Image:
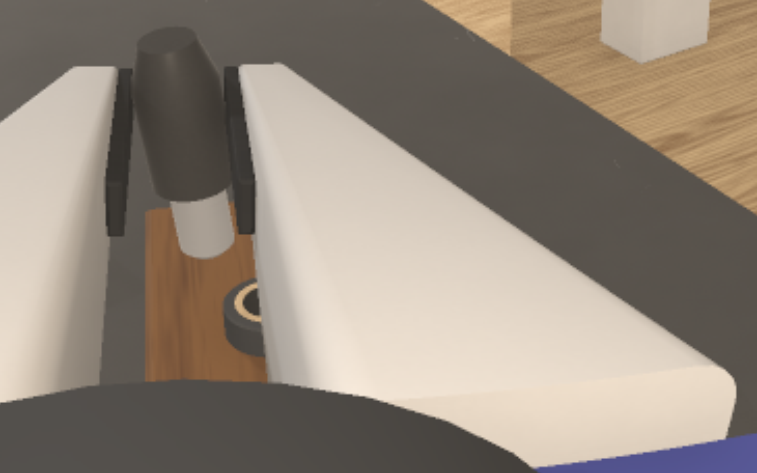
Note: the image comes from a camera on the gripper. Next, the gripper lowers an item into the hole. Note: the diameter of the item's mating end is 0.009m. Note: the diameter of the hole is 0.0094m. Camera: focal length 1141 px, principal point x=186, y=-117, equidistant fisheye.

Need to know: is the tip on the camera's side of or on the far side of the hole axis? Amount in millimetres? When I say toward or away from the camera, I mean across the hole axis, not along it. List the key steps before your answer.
Tip at x=208, y=247, hole at x=270, y=301
Gap along the axis ≈ 11.8 mm
Pushed straight in, it lands at x=214, y=304
Its miss has a component of 1.1 px away from the camera
Scale that way ≈ 3.47 px/mm
Offset = 1.1 / 3.47 = 0.3 mm
So: 0.3 mm to the far side

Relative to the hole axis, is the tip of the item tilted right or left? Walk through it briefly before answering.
Tip at x=208, y=247
30 mm back along its center line: x=176, y=89
If it were straight, that would be at x=192, y=82
The difference has a component of 16.4 px left
At about 6.62 px/mm, that's 16.4 / 6.62 = 2.5 mm
Its rear end leans asin(2.5 / 30) = 5° that way, so its tip points right
So: right

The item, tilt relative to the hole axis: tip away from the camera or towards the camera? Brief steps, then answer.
Tip at x=208, y=247
30 mm back along its center line: x=176, y=89
If it were straight, that would be at x=192, y=82
The difference has a component of 4.6 px towards the camera
At about 2.82 px/mm, that's 4.6 / 2.82 = 1.6 mm
Its rear end leans asin(1.6 / 30) = 3° that way, so its tip points away from the camera
So: away
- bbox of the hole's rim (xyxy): [242, 285, 298, 317]
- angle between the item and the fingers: 83°
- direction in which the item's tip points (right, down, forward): [0.17, 0.94, 0.31]
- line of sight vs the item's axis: 54°
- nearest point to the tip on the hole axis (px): x=266, y=243
